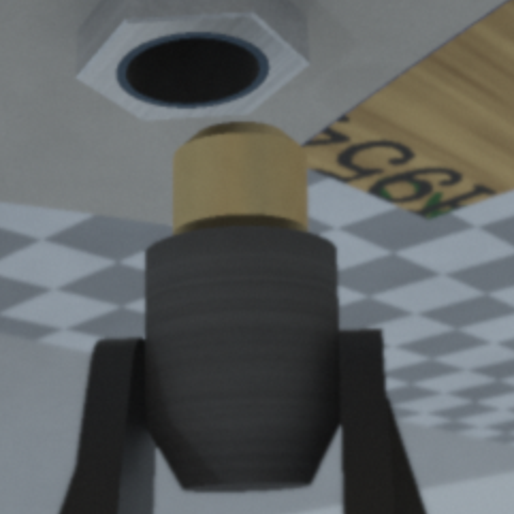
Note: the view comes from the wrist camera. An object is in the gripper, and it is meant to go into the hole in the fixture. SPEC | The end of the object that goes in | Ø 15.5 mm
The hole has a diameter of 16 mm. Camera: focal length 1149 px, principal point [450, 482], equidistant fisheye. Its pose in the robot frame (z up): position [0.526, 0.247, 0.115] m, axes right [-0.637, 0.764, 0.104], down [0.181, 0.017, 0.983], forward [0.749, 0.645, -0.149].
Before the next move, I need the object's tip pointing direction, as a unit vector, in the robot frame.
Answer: [-0.10, -0.01, -0.99]
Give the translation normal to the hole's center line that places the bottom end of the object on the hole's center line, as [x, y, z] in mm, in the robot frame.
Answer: [2.4, -4.7, 0.0]
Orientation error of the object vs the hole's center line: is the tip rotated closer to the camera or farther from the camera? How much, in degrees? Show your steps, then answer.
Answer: If it were straight, the object would be seen about 63° from end-on
It's seen about 69° from end-on
Its tail end leans 69 - 63 = 6° farther from the camera, so its tip points closer to the camera
=> 6 degrees closer
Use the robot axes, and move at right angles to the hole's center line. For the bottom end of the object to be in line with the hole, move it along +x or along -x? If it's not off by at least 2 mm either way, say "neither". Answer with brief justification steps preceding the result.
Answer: Move right ≈ -5.3 mm, along [-0.50, 0.87, 0.00]
Move farther from the camera ≈ -0.2 mm, along [0.87, 0.50, 0.00]
x: -5.3 × -0.5 + -0.2 × 0.87 = 2.5 mm
=> +x
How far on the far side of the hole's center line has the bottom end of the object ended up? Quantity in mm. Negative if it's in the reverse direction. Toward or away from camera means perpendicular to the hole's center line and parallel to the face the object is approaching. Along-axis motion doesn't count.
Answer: 0.2
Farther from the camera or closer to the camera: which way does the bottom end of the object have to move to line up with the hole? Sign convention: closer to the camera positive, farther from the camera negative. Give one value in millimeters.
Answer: 0.2
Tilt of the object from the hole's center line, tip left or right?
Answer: Right
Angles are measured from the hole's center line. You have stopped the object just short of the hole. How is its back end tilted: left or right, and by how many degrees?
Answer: Left, 2°
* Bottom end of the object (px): [240, 138]
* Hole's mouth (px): [192, 72]
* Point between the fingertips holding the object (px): [243, 347]
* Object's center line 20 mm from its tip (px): [241, 305]
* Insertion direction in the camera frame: [-0.10, -0.98, 0.15]
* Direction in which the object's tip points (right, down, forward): [-0.05, -1.00, 0.07]
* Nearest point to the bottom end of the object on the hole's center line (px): [194, 140]
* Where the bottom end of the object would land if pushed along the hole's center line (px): [237, 70]
